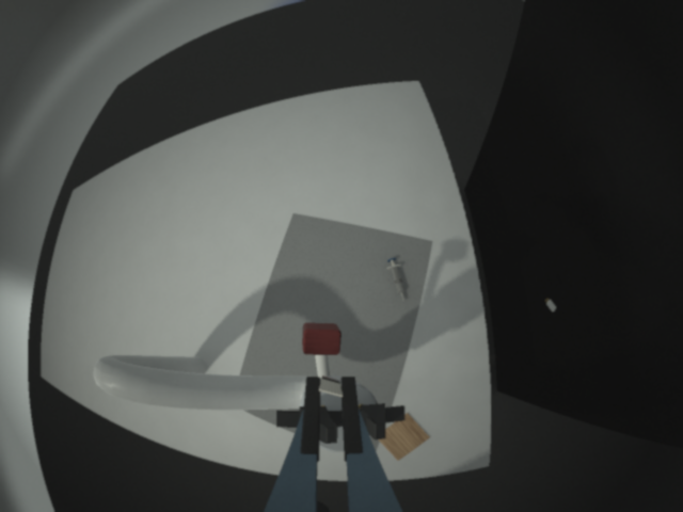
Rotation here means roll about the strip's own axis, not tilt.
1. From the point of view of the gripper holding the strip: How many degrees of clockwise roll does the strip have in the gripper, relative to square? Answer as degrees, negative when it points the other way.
+17
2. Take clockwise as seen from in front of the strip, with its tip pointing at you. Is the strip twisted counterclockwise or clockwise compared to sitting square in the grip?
Counterclockwise
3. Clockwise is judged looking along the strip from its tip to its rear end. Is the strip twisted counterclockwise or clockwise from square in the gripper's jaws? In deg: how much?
Counterclockwise, 17 deg
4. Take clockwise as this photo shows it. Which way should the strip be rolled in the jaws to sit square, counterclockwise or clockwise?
Counterclockwise
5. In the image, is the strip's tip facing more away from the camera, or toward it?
Away
